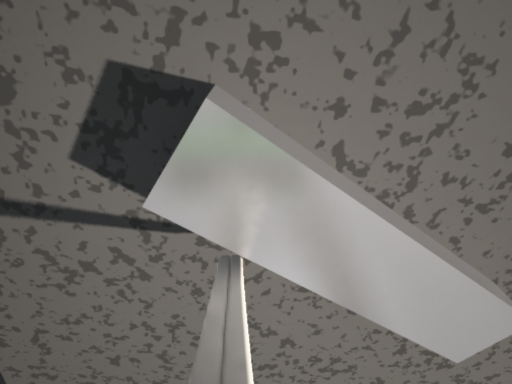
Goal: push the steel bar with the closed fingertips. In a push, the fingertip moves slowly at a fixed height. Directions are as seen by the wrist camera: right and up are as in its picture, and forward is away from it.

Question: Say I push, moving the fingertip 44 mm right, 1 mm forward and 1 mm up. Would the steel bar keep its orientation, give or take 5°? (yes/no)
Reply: no
